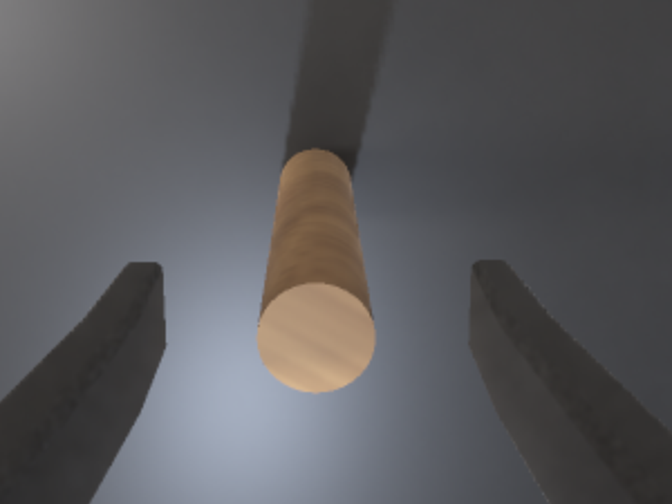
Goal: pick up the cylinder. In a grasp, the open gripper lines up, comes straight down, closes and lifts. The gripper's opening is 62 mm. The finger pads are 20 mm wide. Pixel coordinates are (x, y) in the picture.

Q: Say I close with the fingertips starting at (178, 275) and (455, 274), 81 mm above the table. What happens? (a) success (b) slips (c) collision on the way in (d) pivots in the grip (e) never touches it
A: a
